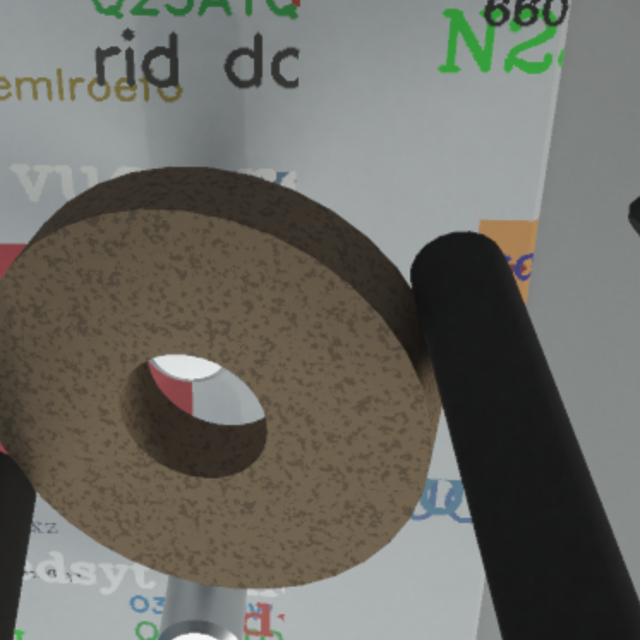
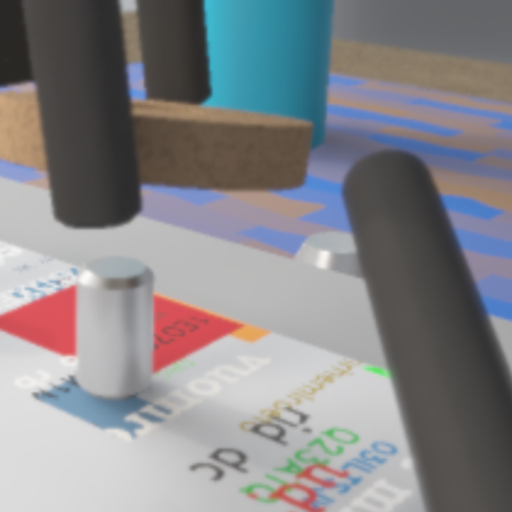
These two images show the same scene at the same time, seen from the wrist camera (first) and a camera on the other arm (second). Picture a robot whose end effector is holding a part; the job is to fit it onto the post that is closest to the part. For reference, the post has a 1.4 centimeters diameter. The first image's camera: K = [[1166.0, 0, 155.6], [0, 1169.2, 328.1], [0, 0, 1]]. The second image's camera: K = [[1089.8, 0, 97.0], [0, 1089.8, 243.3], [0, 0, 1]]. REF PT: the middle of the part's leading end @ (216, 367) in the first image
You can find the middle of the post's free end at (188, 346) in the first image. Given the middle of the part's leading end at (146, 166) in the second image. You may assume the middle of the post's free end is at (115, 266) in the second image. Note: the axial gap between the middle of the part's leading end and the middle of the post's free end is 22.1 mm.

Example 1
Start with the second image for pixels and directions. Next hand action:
Swing the part's back end 5° left and 10° toward the camera, pivoting on its leading end. Move the part 5 mm left and 12 mm away from the camera. Then push it straight on.
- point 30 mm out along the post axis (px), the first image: (161, 488)
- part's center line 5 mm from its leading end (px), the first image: (204, 393)
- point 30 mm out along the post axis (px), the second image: (116, 102)
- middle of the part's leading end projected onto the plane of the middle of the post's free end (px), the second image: (144, 293)
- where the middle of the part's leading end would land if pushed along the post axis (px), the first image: (231, 271)

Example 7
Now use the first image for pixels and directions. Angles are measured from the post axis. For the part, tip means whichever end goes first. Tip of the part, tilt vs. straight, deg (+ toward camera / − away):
4°

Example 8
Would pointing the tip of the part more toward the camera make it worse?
Yes
